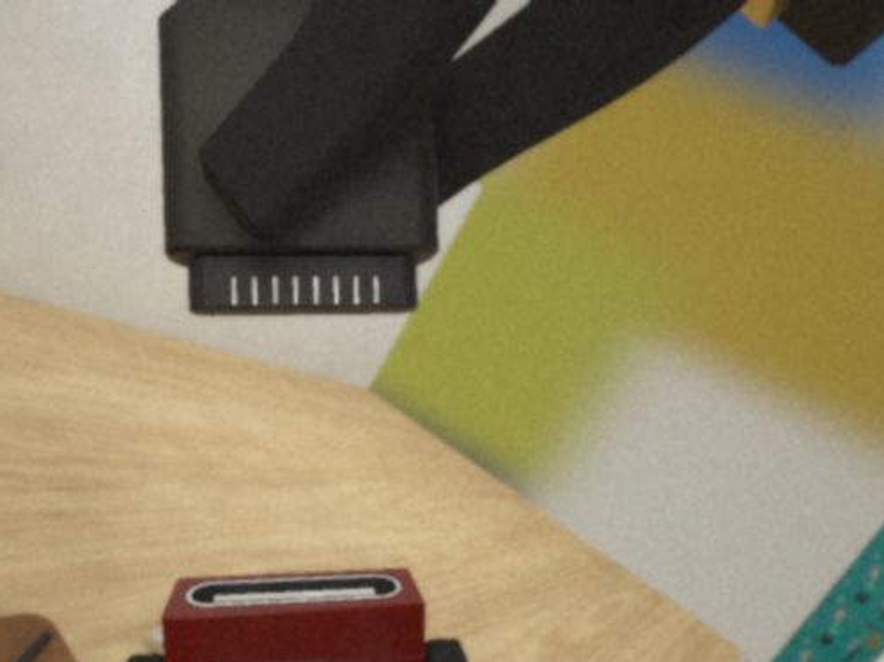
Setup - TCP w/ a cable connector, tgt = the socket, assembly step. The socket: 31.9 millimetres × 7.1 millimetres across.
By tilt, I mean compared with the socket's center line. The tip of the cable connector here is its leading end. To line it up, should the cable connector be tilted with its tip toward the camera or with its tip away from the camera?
Tilt it 10° with its tip away from the camera.

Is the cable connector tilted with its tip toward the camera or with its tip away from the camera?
It's tilted 10° with its tip toward the camera.

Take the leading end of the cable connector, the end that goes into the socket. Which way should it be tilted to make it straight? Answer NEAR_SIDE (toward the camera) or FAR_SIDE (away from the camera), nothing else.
FAR_SIDE

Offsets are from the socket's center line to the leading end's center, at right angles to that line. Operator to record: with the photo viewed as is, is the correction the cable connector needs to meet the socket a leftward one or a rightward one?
Leftward

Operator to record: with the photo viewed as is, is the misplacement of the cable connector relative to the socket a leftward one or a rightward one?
Rightward

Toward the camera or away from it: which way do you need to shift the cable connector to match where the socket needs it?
Away
